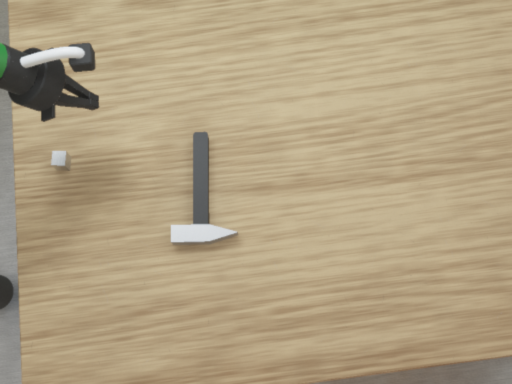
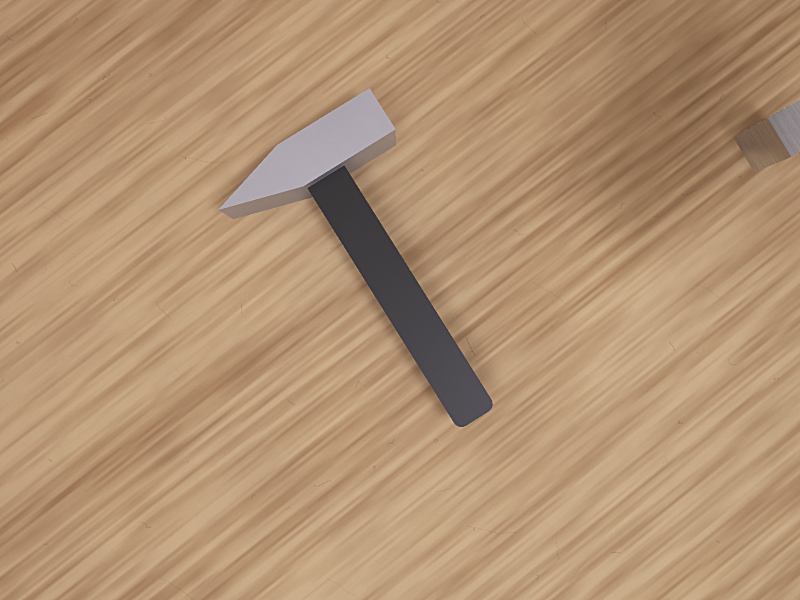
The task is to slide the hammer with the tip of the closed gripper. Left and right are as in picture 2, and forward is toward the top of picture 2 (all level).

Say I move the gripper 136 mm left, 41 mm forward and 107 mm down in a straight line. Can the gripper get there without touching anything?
Yes.
